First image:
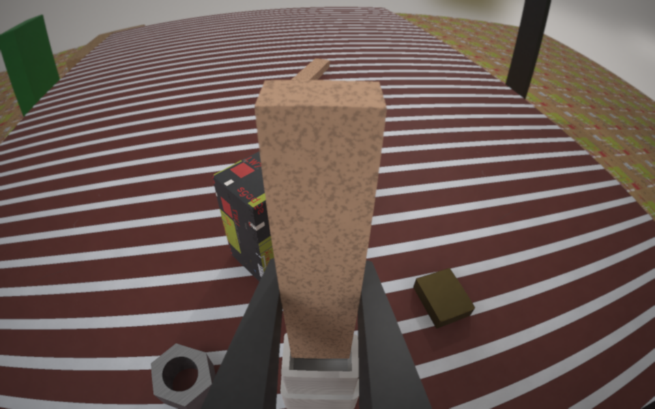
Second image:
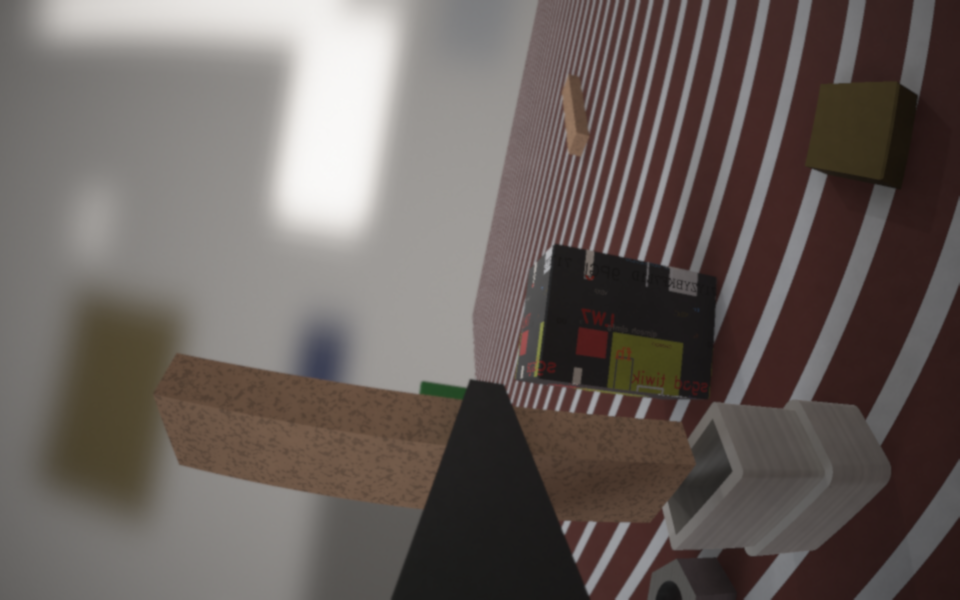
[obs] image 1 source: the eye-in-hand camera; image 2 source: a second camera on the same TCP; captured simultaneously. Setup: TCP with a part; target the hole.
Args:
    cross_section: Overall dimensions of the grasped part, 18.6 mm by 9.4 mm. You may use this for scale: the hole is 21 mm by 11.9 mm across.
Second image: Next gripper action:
It's lined up and straight, so push it straight in.
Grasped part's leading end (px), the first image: (320, 345)
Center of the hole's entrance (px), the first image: (320, 355)
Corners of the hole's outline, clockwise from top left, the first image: (291, 339), (351, 340), (352, 371), (288, 369)
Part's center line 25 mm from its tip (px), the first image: (320, 307)
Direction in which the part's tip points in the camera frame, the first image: [-0.01, 0.73, 0.68]
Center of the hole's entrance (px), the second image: (694, 479)
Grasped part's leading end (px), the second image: (665, 474)
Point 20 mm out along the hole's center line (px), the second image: (595, 474)
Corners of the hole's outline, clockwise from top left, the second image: (712, 418), (732, 471), (675, 535), (663, 485)
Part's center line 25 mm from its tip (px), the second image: (533, 466)
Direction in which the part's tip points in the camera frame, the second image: [0.98, 0.15, 0.11]
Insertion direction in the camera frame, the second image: [0.98, 0.16, 0.11]
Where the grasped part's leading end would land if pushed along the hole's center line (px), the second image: (693, 475)
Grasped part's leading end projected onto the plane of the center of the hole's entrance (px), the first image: (320, 352)
